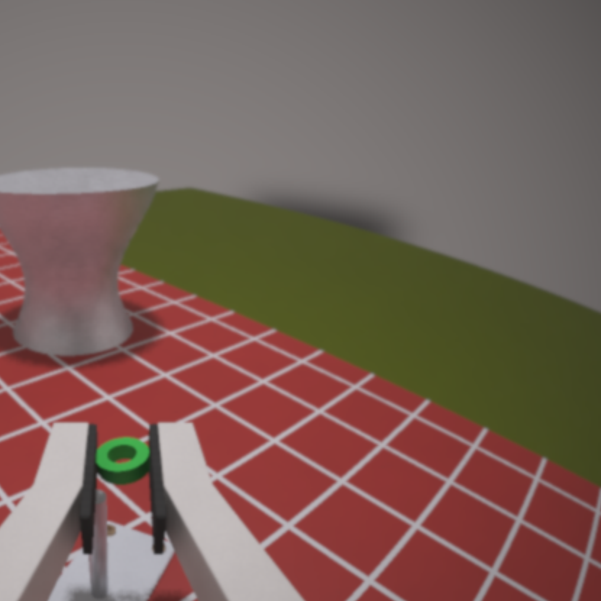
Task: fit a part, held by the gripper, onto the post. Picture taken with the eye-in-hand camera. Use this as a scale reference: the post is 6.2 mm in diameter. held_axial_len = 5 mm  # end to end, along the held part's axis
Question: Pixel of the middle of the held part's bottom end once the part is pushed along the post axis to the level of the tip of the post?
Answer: [123, 497]
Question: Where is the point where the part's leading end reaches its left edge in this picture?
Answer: [97, 471]
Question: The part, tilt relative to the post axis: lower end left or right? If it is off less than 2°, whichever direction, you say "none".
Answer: Right
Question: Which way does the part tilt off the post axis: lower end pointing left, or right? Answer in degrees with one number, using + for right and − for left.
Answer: 8
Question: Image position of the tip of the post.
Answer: [95, 496]
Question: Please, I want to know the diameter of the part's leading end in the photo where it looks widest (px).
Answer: 53 px
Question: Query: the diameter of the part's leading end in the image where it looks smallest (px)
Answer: 33 px
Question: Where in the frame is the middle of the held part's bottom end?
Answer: [124, 468]
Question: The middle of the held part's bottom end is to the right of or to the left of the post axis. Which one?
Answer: Right
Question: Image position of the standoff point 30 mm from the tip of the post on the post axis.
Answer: [93, 410]
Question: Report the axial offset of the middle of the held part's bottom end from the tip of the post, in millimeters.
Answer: 11 mm
